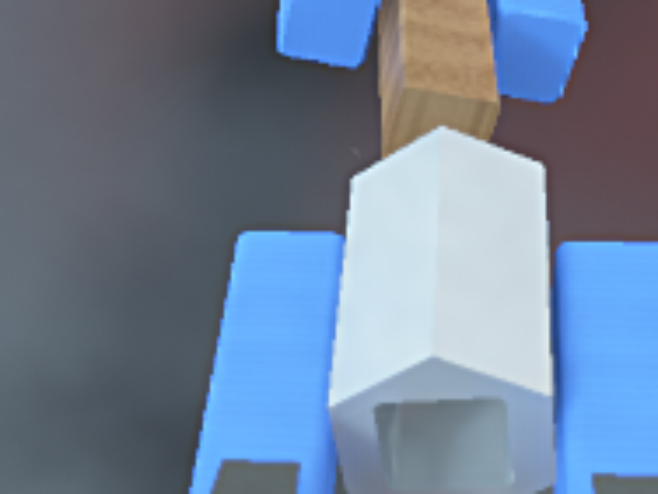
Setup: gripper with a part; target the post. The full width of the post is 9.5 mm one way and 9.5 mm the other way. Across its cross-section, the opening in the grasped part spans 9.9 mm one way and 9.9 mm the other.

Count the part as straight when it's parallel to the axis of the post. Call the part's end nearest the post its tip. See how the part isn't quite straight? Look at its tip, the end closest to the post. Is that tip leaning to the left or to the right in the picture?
Right
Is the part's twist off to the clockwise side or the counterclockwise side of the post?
counterclockwise
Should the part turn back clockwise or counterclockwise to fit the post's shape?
clockwise
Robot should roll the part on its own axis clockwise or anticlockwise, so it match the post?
clockwise
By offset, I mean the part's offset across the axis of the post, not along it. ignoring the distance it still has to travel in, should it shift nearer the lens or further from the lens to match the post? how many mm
further from the lens, 2 mm
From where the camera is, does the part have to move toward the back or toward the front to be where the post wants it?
back
